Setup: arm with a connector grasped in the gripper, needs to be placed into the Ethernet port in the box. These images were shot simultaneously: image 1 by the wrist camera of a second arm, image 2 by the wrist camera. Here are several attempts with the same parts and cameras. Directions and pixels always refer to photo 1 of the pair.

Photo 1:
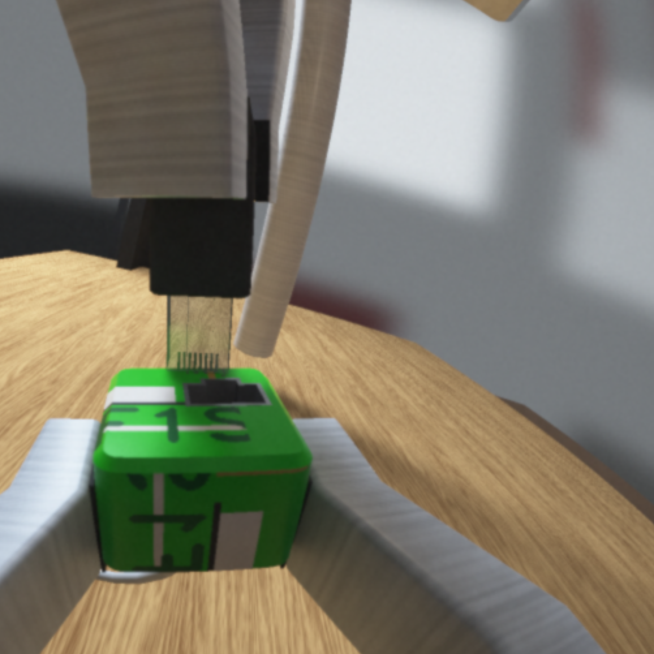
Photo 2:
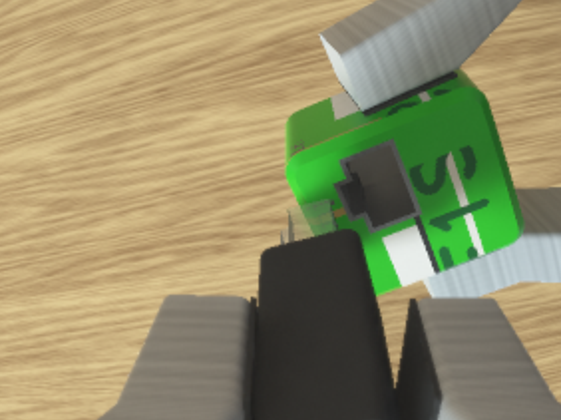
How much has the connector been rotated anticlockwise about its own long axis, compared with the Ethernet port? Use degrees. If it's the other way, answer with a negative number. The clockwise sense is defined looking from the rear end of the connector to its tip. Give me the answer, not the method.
-8

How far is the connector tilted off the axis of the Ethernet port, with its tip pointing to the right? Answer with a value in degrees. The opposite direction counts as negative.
0

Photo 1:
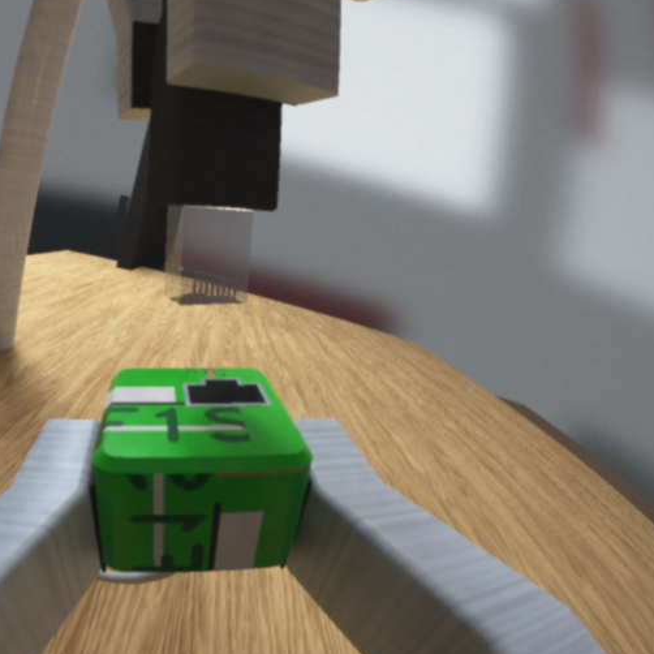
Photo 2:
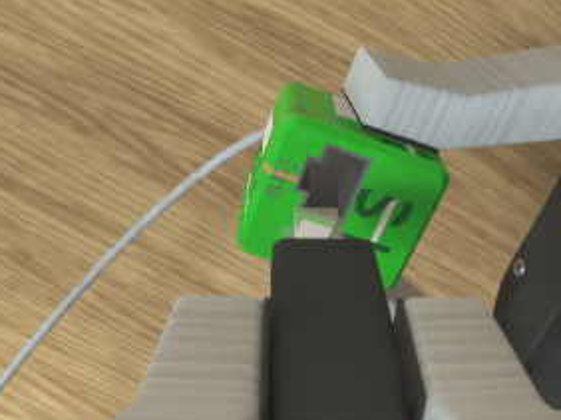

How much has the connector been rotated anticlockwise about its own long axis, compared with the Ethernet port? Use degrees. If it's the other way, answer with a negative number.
19

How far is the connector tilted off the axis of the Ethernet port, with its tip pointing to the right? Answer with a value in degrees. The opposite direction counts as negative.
-2

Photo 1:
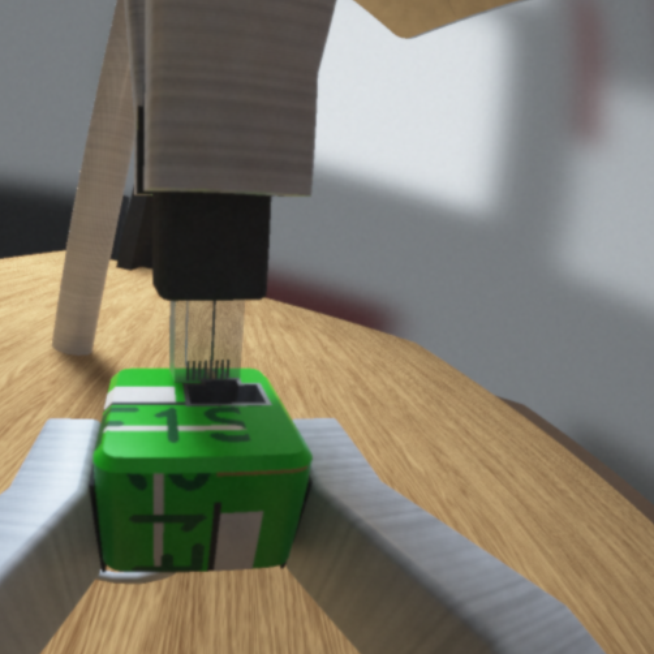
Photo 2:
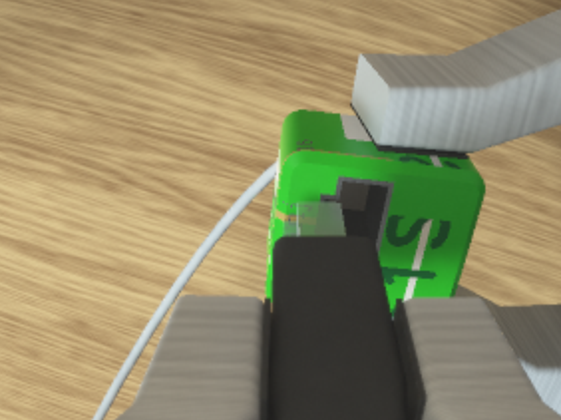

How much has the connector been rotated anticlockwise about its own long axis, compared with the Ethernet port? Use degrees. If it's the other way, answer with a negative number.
6

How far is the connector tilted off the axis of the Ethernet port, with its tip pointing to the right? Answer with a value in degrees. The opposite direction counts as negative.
0
